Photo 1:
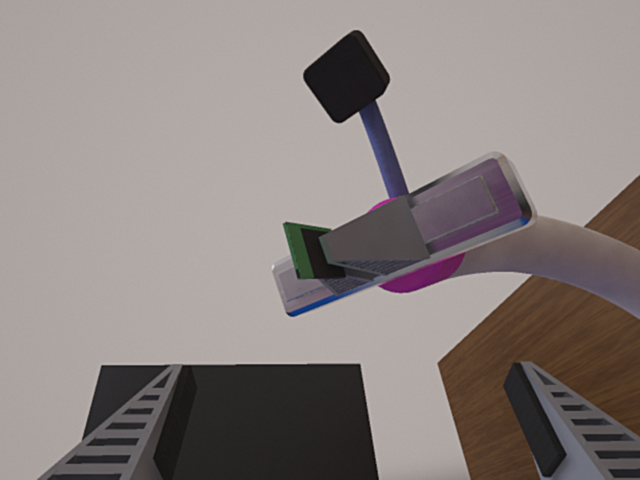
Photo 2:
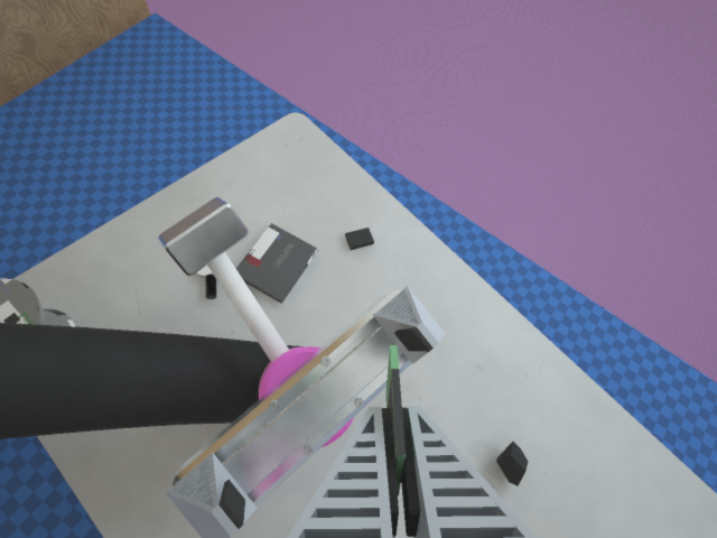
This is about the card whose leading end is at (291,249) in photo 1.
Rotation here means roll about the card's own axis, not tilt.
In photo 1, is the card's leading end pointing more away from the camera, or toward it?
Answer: Toward

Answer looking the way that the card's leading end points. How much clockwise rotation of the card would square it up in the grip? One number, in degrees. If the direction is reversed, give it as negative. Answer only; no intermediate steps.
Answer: 0

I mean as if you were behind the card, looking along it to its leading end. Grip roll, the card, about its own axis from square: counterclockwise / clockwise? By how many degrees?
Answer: 0°
